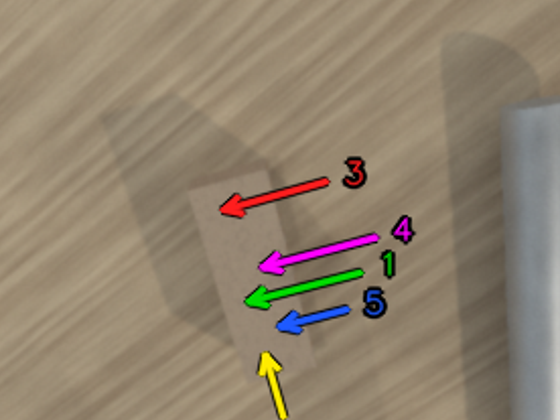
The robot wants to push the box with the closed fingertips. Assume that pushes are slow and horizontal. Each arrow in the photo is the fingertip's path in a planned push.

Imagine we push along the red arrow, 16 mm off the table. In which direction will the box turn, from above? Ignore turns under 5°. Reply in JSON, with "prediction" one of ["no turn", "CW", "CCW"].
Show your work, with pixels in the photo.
The push goes from [325, 181] to [223, 209].
In the photo, it goes mostly left.
The center of mass is at [255, 273].
The push's line passes above the center of mass.
Pushing left, above the center of mass, turns it counterclockwise.
Answer: {"prediction": "CCW"}
